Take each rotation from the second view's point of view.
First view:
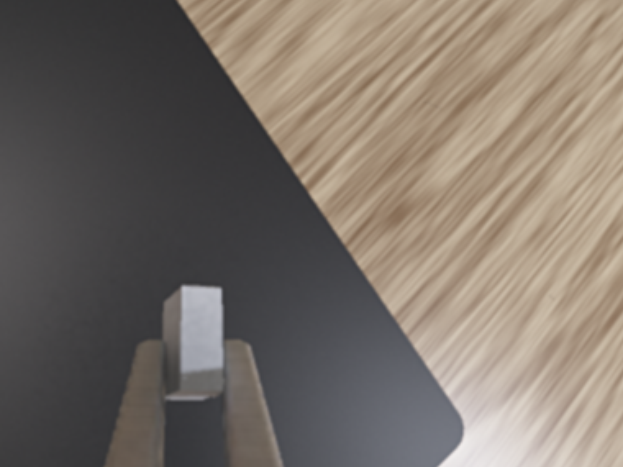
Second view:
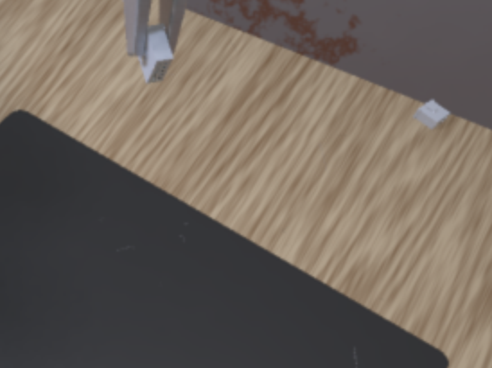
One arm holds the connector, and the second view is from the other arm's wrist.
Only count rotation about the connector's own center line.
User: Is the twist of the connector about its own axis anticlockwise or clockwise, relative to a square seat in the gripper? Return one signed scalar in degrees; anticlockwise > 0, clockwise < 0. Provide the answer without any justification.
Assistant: 14
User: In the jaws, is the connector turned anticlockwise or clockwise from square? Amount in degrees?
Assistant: 14° anticlockwise
